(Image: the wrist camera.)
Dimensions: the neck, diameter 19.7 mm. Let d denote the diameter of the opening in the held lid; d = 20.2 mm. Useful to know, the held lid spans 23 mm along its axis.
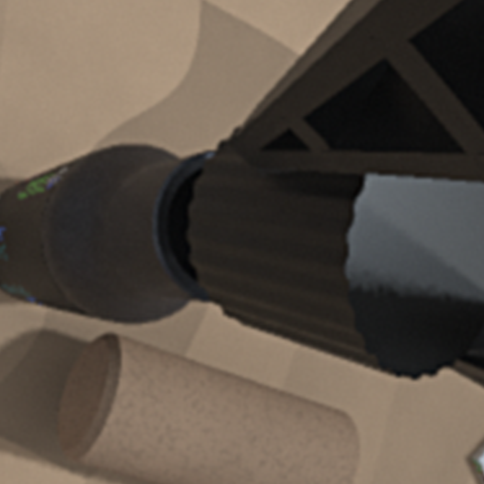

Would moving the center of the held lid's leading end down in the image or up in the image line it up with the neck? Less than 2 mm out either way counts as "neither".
neither
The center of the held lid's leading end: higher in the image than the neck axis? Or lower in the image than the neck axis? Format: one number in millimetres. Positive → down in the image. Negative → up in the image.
0
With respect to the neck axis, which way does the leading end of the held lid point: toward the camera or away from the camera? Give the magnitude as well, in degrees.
Toward, 9°
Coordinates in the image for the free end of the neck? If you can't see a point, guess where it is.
[225, 226]
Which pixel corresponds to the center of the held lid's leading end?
[276, 222]
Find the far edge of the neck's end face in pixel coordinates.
[290, 221]
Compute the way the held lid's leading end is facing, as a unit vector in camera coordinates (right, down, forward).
[-0.44, -0.12, 0.89]
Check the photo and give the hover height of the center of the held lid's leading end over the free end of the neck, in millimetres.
13 mm
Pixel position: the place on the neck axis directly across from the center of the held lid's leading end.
[276, 222]
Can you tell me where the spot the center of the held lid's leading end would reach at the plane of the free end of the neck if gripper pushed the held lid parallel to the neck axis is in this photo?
[225, 226]
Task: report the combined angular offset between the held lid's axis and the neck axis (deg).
12°
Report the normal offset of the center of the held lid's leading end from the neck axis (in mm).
0 mm
